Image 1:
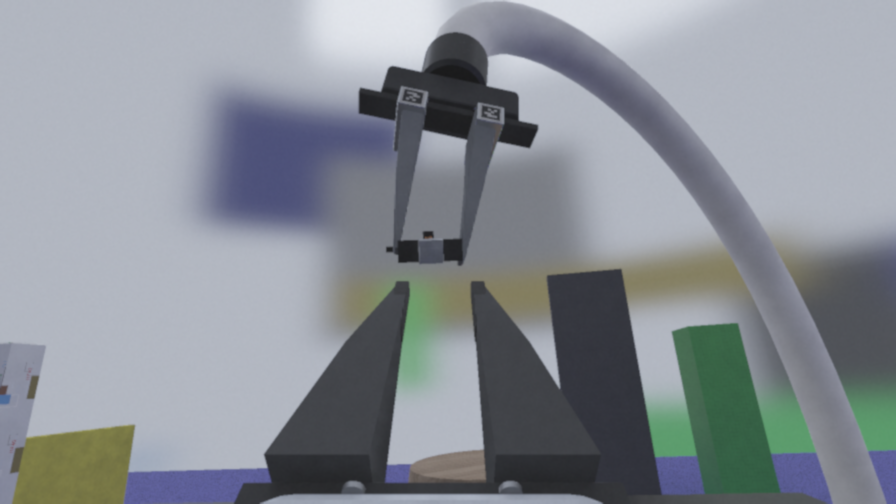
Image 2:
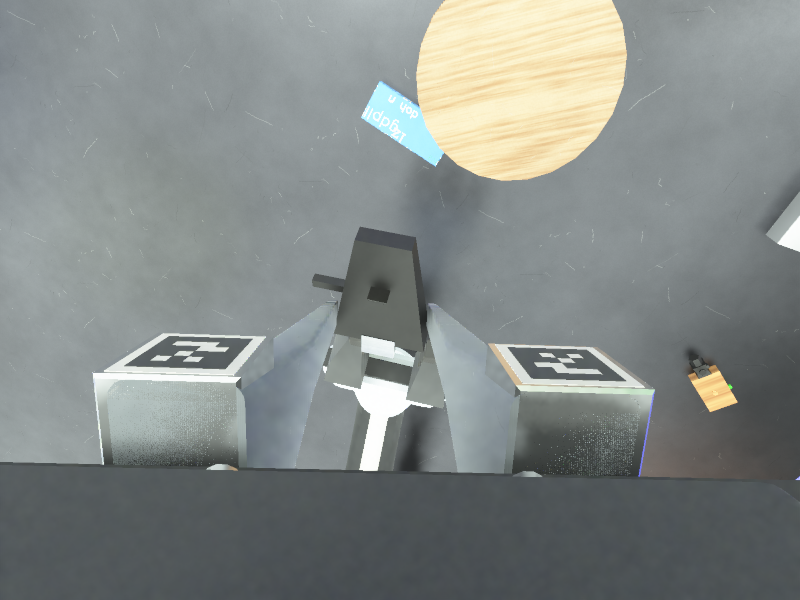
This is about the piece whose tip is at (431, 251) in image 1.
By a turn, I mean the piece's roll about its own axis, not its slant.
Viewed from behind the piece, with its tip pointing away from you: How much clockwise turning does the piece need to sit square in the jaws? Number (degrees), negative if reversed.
-12
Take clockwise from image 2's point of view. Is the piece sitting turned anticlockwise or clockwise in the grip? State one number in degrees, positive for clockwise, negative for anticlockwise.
12
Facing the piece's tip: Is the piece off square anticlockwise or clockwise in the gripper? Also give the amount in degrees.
anticlockwise, 12°
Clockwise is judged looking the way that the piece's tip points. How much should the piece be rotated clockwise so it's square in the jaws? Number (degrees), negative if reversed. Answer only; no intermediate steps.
-12
